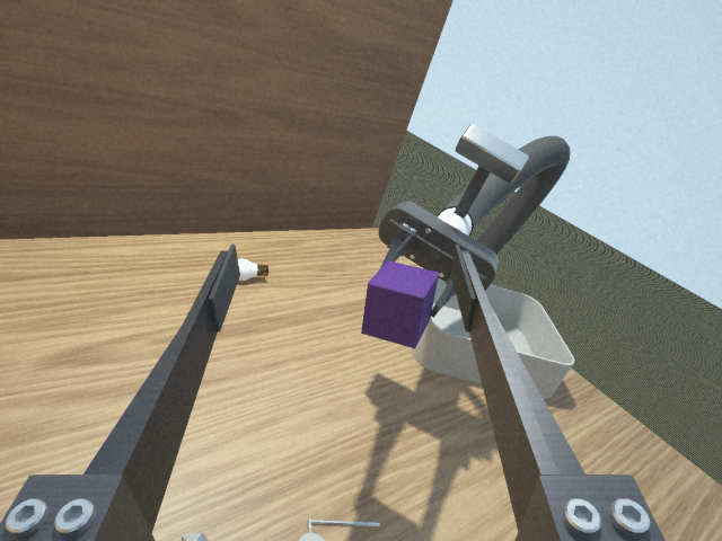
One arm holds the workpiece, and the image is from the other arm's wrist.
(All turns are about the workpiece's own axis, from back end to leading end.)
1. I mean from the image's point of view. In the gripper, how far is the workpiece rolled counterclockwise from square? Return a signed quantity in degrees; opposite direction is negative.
20
